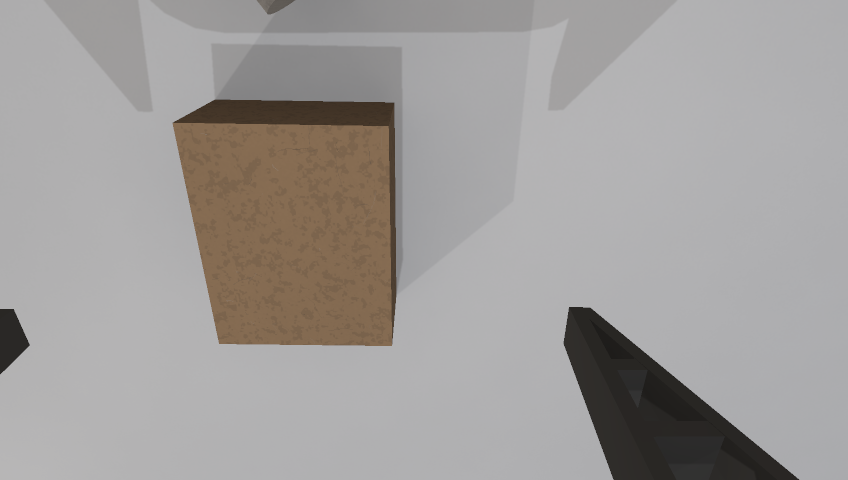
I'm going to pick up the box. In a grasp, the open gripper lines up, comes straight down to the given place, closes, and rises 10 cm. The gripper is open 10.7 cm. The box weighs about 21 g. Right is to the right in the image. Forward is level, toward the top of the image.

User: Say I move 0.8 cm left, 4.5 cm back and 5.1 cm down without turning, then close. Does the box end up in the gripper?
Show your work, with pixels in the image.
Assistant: Open fingertips: (159, 343) and (485, 342)
Their height above the table: 1.0 cm
Way in: clear.
Between the pads: nothing. They close 0.8 cm to the side of it.
Answer: No.

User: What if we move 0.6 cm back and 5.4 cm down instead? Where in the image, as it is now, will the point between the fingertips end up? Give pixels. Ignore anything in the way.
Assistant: (337, 233)

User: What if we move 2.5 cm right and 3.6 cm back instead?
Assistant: (422, 453)

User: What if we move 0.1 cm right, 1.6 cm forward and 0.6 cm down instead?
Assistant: (297, 242)

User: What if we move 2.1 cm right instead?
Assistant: (401, 326)
